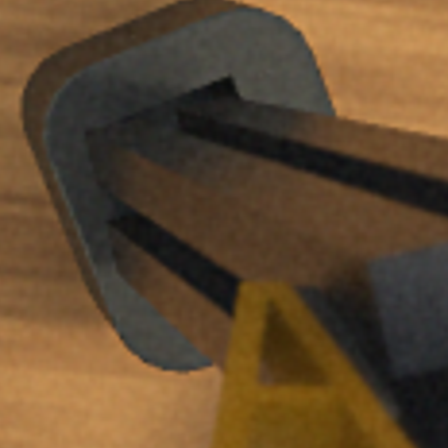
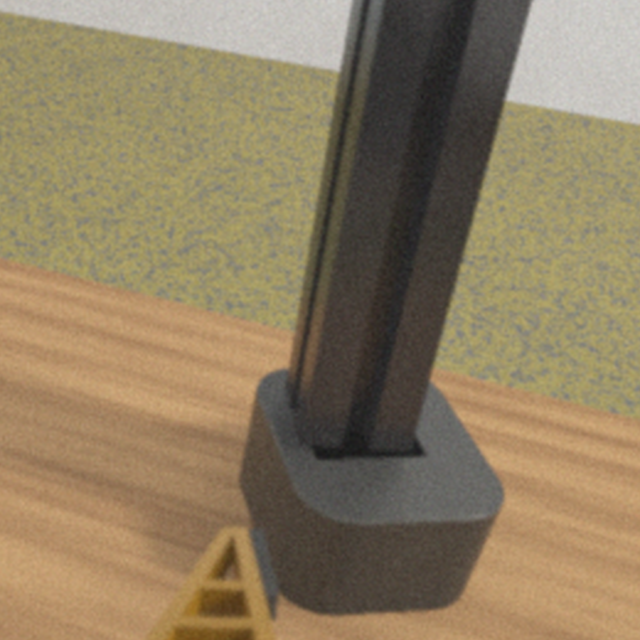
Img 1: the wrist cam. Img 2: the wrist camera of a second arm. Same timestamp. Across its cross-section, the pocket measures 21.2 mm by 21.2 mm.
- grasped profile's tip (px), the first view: [173, 185]
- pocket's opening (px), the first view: [185, 175]
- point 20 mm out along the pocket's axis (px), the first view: [221, 202]
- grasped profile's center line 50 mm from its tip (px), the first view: [255, 226]
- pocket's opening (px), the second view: [354, 422]
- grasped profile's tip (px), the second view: [344, 418]
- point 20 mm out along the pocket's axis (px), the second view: [379, 331]
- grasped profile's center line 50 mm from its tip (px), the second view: [403, 148]
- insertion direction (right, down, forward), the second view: [-0.08, 0.77, 0.63]
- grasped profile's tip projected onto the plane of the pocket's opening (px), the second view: [343, 423]
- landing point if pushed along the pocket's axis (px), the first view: [171, 183]
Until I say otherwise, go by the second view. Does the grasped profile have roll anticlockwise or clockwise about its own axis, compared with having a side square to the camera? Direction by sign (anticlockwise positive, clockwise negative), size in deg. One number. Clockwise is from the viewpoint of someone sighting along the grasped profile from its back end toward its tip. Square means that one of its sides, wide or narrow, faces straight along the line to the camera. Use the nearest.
16
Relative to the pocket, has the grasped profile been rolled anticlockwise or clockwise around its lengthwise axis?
clockwise
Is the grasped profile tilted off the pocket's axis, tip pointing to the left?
no
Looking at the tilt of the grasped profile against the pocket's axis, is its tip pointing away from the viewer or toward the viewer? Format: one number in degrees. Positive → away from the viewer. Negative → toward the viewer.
-5
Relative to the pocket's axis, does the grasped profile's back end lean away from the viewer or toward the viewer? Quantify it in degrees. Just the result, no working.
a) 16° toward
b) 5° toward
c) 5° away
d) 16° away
c
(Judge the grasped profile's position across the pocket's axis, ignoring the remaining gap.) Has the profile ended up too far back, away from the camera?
No
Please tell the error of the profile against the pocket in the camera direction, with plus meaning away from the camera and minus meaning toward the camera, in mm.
-1 mm
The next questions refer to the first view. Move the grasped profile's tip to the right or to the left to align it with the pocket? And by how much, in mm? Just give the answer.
right, 2 mm
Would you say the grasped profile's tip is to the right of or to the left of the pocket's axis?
left
